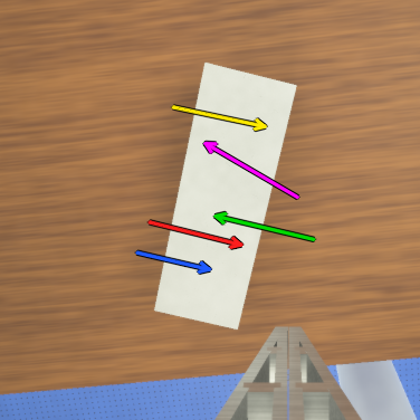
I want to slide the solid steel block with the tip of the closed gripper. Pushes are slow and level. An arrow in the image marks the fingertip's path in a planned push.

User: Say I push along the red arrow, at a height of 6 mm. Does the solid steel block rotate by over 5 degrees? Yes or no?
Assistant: Yes

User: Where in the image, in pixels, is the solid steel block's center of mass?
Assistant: [229, 194]

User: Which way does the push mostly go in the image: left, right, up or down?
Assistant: right

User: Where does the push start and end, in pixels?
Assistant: From [149, 222] to [240, 244]
